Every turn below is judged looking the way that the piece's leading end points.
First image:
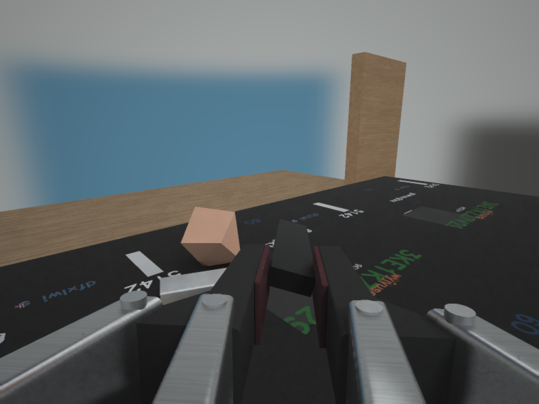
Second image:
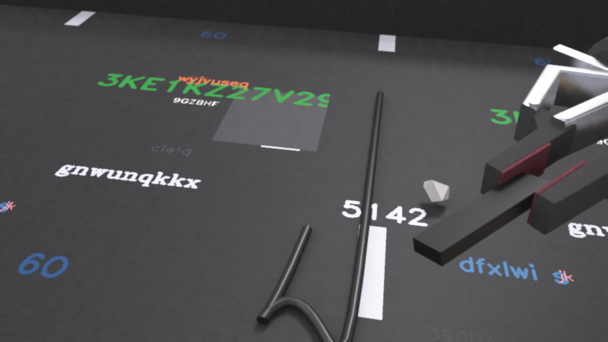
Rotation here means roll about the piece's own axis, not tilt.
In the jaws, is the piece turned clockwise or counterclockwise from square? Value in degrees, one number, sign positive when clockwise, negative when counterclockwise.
14
